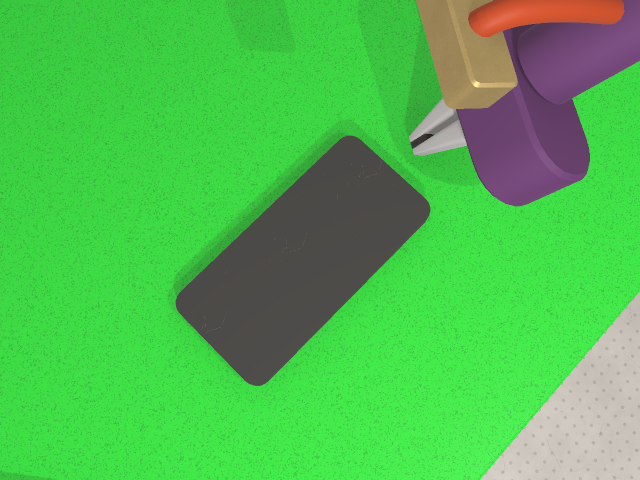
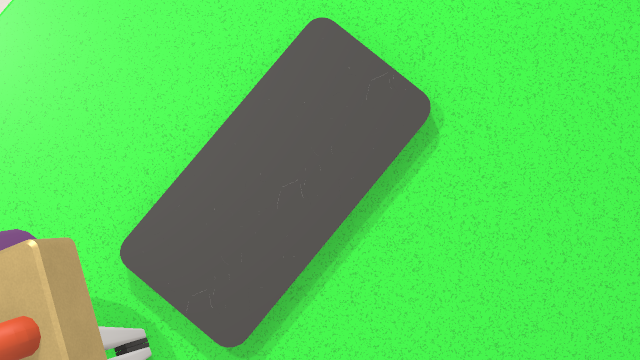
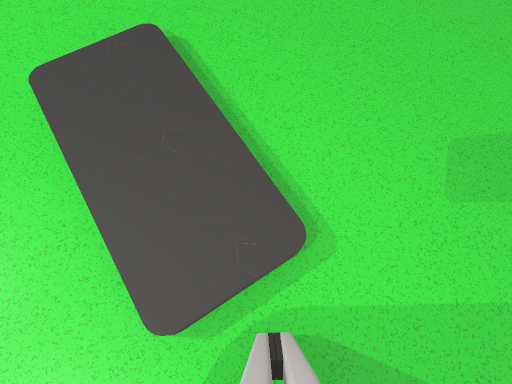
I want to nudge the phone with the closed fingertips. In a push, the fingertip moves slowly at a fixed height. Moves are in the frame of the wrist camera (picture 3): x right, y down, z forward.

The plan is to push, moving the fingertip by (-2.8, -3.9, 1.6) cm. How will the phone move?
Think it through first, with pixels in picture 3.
The push goes from (273, 341) to (211, 239).
In picture 3, it goes mostly up.
The center of mass is at (156, 151).
The push's line passes through the center of mass.
Pushing up, through the center of mass, slides it with almost no turn.
Answer: It slides along with almost no turn.
